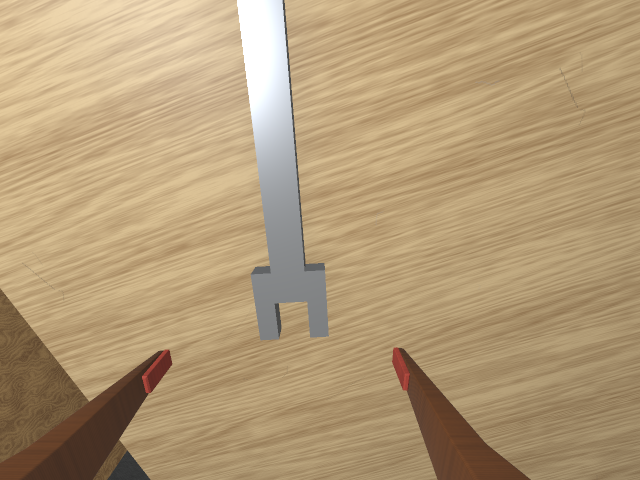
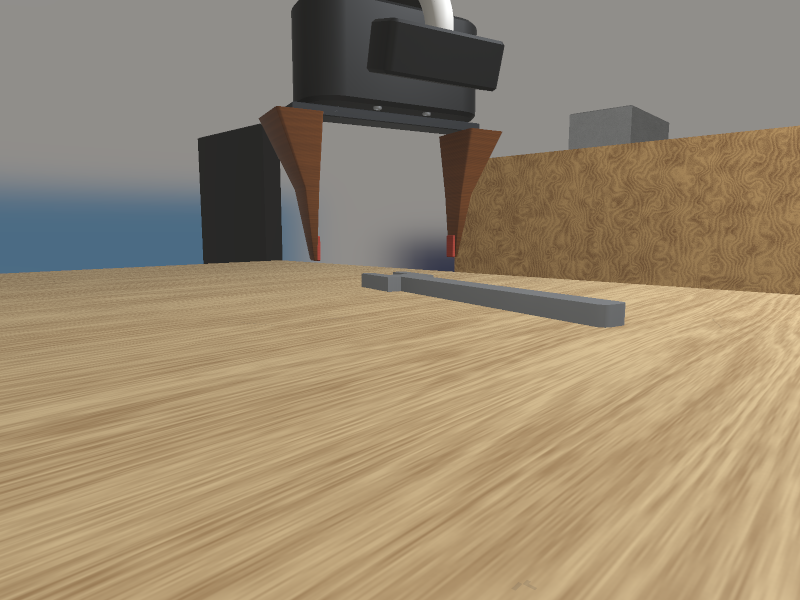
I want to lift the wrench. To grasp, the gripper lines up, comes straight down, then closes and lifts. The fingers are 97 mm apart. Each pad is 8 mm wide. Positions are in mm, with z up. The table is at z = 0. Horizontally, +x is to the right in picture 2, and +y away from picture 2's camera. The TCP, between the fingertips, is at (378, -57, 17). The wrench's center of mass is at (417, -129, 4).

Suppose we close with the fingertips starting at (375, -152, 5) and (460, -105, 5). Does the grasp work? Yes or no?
Yes
